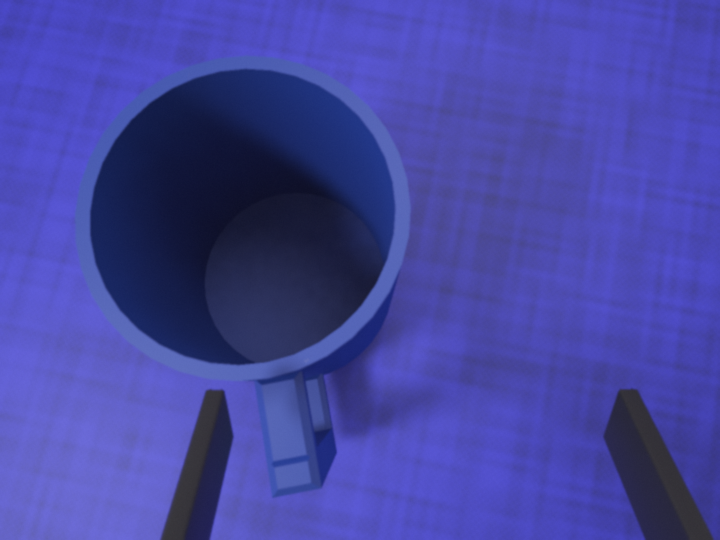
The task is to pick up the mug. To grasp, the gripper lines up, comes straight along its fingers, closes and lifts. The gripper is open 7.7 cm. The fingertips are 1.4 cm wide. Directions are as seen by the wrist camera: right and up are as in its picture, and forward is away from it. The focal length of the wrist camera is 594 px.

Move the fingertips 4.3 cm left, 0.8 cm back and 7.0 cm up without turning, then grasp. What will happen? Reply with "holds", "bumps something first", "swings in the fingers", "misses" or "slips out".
misses
